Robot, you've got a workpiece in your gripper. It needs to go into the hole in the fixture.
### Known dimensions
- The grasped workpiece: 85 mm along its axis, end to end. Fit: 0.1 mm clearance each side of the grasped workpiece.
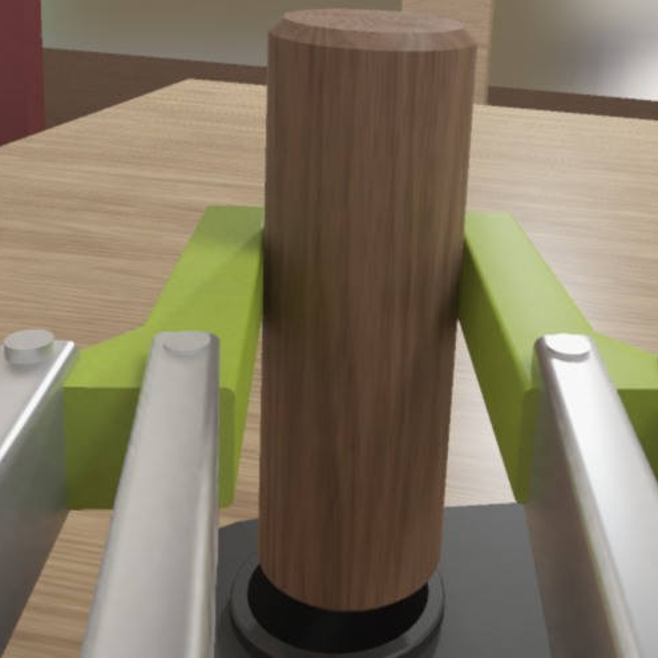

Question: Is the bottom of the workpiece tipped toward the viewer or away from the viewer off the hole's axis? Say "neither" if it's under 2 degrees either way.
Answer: neither

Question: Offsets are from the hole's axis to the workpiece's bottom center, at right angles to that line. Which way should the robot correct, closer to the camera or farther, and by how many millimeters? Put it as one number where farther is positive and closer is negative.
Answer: +1 mm

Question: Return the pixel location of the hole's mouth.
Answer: (338, 587)

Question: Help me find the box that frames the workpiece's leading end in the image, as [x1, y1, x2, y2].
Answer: [271, 509, 427, 611]

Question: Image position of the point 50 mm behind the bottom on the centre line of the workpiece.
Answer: (363, 261)

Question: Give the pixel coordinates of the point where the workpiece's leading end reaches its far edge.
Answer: (351, 509)

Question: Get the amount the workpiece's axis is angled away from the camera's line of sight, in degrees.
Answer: 53 degrees

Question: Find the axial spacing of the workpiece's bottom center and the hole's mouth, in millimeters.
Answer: 6 mm

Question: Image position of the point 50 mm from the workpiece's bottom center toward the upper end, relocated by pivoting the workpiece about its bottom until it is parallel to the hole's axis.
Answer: (362, 259)

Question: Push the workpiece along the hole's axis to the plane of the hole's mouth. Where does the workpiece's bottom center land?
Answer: (348, 590)
